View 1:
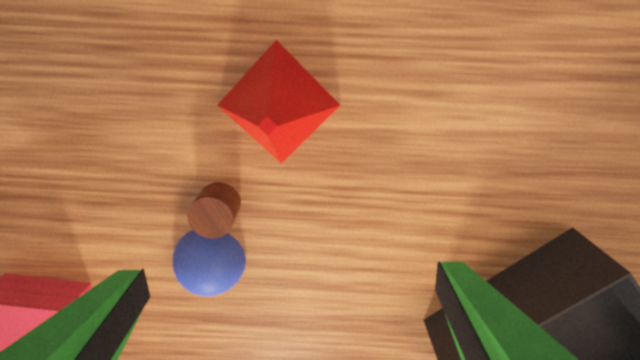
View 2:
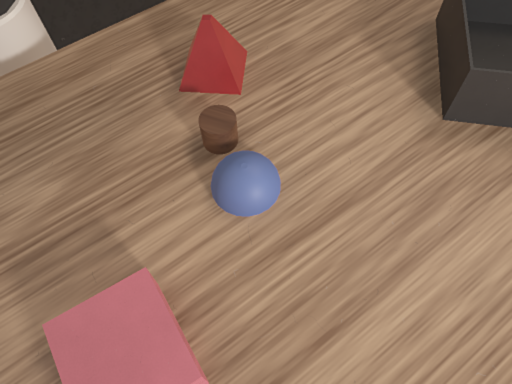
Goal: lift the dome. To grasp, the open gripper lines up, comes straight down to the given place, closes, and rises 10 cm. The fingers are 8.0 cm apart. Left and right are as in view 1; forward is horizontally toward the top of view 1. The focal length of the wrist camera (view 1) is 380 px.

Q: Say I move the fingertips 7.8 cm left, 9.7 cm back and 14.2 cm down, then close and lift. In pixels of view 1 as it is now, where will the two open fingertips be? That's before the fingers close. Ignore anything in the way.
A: (145, 273) and (256, 270)

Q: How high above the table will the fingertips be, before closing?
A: 0.6 cm

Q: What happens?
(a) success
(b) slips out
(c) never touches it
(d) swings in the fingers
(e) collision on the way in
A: a

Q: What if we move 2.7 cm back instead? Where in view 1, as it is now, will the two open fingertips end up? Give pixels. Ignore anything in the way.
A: (162, 355) and (426, 349)

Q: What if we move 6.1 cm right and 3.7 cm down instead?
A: (354, 220) and (572, 215)
